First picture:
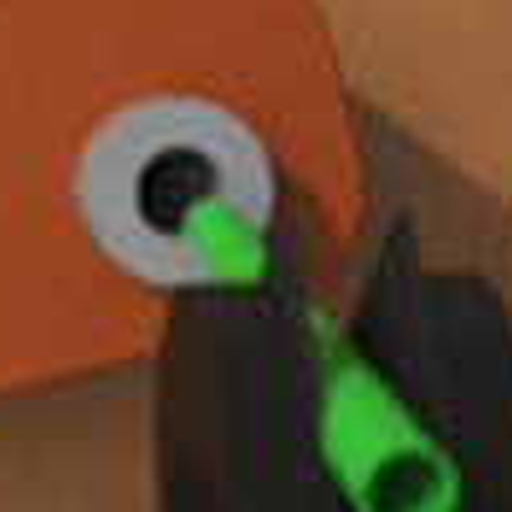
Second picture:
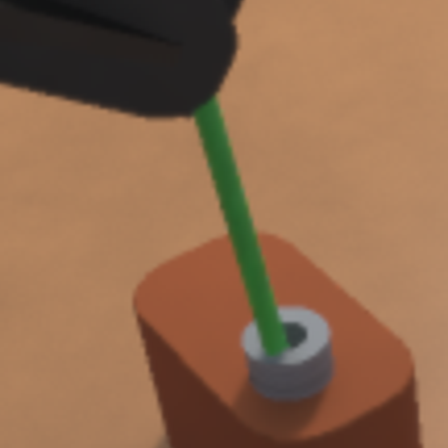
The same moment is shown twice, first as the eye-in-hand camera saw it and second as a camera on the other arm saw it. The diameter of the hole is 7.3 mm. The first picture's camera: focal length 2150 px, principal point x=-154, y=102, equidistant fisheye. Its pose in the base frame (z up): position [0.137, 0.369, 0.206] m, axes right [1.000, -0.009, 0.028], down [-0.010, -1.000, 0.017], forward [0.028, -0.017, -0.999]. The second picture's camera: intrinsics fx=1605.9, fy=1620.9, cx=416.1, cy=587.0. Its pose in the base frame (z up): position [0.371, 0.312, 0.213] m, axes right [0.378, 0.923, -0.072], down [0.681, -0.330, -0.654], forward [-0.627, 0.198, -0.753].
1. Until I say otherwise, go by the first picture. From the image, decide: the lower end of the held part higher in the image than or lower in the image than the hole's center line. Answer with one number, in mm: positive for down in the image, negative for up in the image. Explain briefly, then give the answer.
Leading end at x=211, y=225, hole at x=180, y=192
Gap along the axis ≈ 0.4 mm
Pushed straight in, it lands at x=210, y=225
Its miss has a component of 33.1 px down in the image
Scale that way ≈ 12.83 px/mm
Offset = 33.1 / 12.83 = 2.6 mm
Final answer: 2.6
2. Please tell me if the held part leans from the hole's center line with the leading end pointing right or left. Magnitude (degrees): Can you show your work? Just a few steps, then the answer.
Leading end at x=211, y=225
50 mm back along its center line: x=310, y=358
If it were straight, that would be at x=388, y=292
The difference has a component of 75.6 px left
At about 17.45 px/mm, that's 75.6 / 17.45 = 4.3 mm
Its tail end leans asin(4.3 / 50) = 5° that way, so its leading end points right
Final answer: 5 degrees right
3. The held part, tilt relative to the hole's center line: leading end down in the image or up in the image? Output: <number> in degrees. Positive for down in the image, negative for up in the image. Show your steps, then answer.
Leading end at x=211, y=225
50 mm back along its center line: x=310, y=358
If it were straight, that would be at x=388, y=292
The difference has a component of 65.5 px down in the image
At about 18.07 px/mm, that's 65.5 / 18.07 = 3.6 mm
Its tail end leans asin(3.6 / 50) = 4° that way, so its leading end points up in the image
Final answer: -4
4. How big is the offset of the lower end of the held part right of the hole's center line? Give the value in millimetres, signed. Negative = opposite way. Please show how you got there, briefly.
Leading end at x=211, y=225, hole at x=180, y=192
Gap along the axis ≈ 0.4 mm
Pushed straight in, it lands at x=210, y=225
Its miss has a component of 30.6 px right
Scale that way ≈ 12.57 px/mm
Offset = 30.6 / 12.57 = 2.4 mm
Final answer: 2.4
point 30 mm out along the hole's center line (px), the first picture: x=265, y=220
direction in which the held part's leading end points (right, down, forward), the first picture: [0.06, -0.09, 0.99]
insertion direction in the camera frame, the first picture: [-0.03, -0.02, 1.00]
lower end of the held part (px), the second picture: x=275, y=347
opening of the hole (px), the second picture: x=285, y=335
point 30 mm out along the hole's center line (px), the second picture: x=259, y=182
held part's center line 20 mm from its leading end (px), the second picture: x=245, y=244
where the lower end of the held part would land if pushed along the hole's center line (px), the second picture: x=275, y=349
